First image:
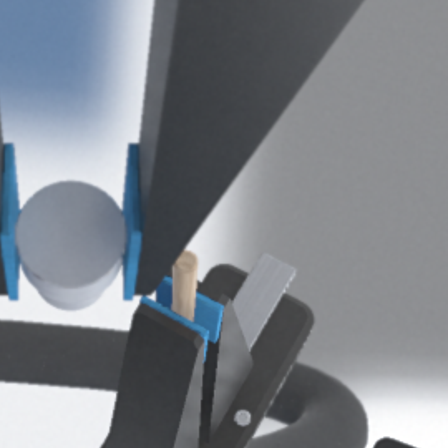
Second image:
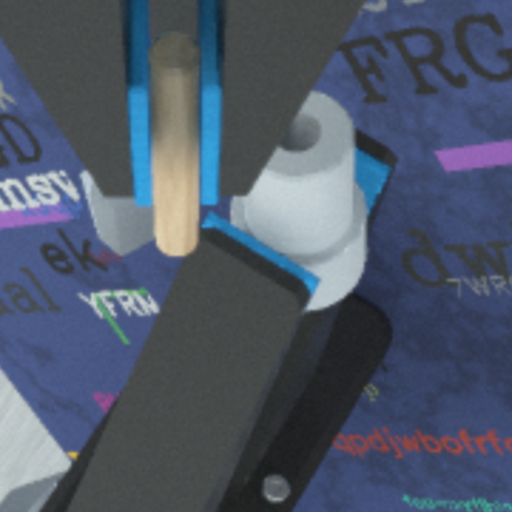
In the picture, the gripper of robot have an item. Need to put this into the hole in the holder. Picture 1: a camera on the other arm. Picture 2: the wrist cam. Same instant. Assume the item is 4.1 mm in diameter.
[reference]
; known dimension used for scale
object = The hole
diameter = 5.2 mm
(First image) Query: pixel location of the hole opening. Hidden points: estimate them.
(70, 274)
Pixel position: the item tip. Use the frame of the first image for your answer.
(185, 260)
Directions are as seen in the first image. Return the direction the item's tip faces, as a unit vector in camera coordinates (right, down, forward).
[-0.09, -0.36, -0.93]
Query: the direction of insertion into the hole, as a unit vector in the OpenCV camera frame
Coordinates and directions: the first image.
[0.00, -0.22, -0.98]
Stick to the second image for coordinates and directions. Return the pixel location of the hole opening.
(296, 131)
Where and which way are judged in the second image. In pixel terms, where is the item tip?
(176, 239)
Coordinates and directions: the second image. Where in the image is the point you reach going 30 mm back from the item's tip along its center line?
(174, 86)
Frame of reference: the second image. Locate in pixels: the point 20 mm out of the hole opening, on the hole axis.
(292, 3)
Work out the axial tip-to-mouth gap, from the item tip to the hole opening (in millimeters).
2.7 mm
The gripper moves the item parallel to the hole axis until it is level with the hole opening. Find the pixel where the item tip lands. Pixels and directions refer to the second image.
(179, 254)
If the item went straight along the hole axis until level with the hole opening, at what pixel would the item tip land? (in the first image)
(187, 256)
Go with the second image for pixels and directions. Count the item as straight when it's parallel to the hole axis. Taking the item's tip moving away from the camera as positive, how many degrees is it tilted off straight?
9°
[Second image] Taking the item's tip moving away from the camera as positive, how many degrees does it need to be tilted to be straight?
-9°
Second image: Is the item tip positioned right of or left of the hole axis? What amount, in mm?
left, 12.7 mm
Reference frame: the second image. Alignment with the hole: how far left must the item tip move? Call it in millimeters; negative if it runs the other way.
-12.7
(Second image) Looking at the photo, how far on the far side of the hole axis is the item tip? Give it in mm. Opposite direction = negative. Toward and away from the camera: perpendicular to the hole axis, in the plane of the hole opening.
-13.7
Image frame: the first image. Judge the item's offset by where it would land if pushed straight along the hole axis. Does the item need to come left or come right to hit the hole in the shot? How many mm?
Left, 18.5 mm
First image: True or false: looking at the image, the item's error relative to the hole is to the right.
True
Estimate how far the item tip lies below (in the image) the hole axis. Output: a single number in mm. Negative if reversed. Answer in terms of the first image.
-2.9
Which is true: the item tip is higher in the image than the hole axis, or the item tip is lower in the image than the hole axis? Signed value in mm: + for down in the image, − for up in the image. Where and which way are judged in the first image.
-2.9
